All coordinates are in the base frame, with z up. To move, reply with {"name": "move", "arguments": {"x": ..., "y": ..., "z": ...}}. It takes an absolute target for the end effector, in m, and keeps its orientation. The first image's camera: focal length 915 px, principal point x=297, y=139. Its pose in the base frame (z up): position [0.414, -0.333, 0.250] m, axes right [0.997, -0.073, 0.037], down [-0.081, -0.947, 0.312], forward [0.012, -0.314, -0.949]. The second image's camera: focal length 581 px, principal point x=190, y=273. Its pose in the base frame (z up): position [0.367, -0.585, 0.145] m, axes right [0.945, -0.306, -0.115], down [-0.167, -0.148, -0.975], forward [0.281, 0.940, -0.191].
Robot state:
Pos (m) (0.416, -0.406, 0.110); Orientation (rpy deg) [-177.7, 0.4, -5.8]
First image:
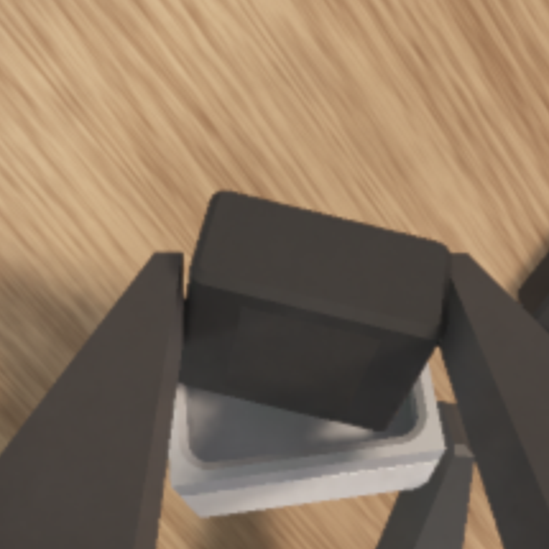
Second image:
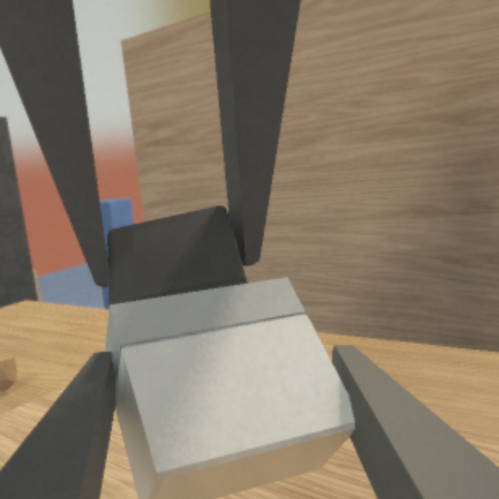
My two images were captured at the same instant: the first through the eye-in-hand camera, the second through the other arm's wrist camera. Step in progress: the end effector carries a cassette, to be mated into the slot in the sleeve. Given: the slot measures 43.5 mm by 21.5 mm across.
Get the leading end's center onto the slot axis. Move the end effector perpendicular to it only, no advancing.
{"name": "move", "arguments": {"x": 0.418, "y": -0.408, "z": 0.112}}
